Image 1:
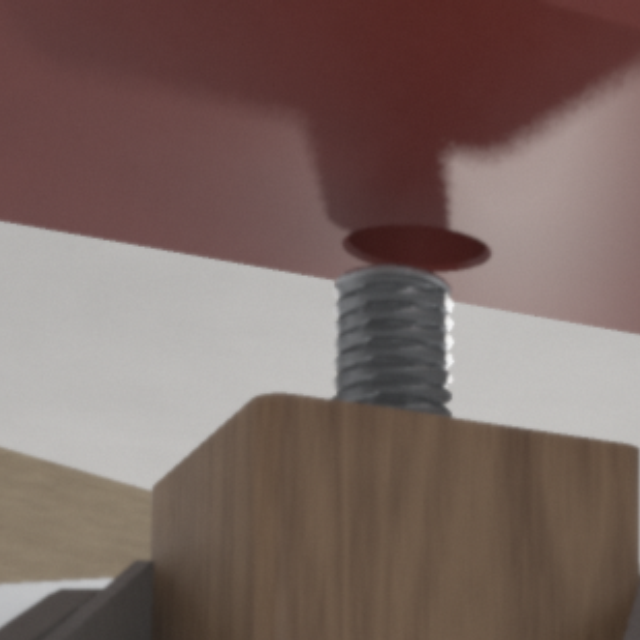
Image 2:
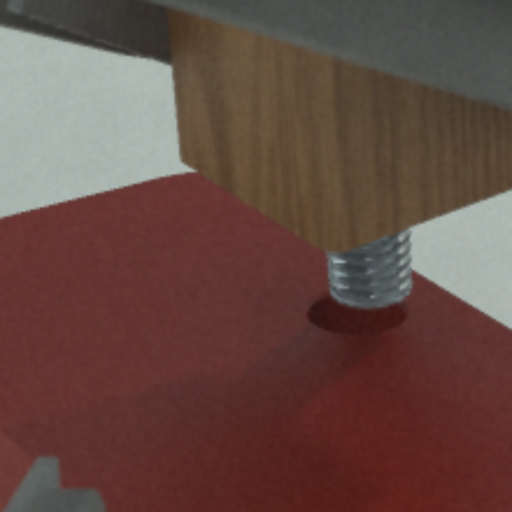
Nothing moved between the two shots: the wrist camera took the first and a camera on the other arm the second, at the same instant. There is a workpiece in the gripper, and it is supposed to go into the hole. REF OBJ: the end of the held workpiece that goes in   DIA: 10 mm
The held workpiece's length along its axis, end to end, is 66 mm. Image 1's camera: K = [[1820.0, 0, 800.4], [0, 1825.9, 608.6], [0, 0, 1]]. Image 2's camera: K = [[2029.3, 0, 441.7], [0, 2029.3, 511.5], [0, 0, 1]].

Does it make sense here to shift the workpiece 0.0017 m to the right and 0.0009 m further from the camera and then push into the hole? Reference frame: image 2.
Not yet. That move goes the wrong way. Swing the workpiece's rear end 3 deg to the right and 3 deg further from the camera, pivoting on its tip. Shift the workpiece 0.0017 m to the left and 0.0009 m further from the camera. Then slide it straight in.
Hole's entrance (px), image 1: (417, 249)
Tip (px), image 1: (393, 284)
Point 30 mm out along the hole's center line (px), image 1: (407, 601)
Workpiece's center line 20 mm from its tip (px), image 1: (390, 515)
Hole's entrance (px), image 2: (355, 310)
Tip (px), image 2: (370, 289)
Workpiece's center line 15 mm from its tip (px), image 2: (365, 172)
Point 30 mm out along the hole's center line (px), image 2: (358, 66)
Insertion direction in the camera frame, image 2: [-0.03, 0.84, 0.53]
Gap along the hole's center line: 0.0032 m
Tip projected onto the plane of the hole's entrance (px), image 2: (370, 314)
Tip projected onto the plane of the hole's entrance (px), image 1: (394, 248)
